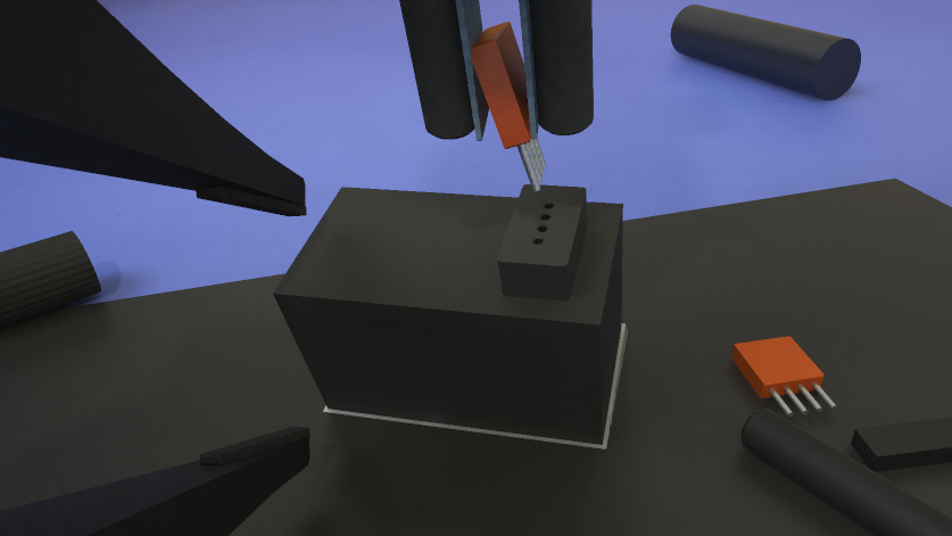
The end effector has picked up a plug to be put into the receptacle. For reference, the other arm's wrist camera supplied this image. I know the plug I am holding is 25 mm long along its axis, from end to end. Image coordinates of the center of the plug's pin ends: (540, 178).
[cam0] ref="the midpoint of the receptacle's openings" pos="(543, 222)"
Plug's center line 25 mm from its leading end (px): (489, 34)
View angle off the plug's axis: 72 degrees
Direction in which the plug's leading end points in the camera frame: [0.33, 0.83, 0.45]
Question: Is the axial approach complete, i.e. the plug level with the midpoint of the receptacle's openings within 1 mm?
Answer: No
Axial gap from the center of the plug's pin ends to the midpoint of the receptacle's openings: 12 mm
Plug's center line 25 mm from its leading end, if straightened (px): (528, 40)
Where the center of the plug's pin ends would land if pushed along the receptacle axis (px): (545, 232)
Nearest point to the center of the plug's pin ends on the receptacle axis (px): (538, 168)
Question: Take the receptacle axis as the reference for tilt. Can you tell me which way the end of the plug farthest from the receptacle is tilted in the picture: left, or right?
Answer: Left
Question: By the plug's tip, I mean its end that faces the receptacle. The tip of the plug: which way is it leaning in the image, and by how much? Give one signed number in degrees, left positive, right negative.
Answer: -14°
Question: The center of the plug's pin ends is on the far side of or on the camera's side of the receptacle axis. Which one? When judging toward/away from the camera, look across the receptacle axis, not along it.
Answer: Camera's side
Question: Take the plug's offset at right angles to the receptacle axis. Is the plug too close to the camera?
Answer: Yes.
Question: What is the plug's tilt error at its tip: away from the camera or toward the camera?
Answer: The tip is off by 16° toward the camera.
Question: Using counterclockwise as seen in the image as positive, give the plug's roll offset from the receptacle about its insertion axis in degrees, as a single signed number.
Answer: 8
